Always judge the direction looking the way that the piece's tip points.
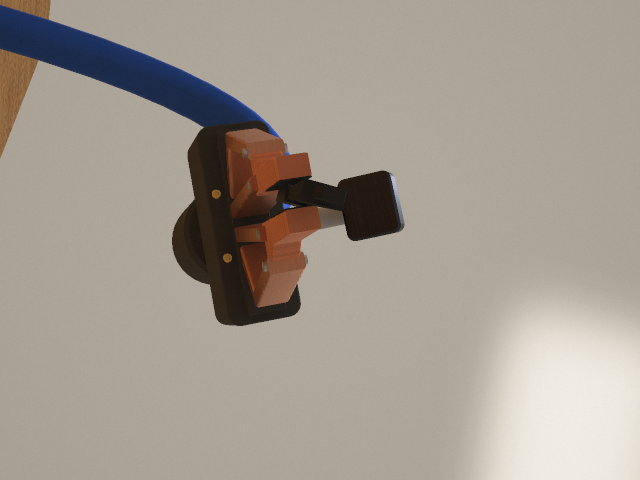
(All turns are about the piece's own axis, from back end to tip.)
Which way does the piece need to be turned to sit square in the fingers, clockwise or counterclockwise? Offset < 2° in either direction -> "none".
Clockwise
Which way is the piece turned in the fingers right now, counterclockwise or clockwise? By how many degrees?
23° counterclockwise
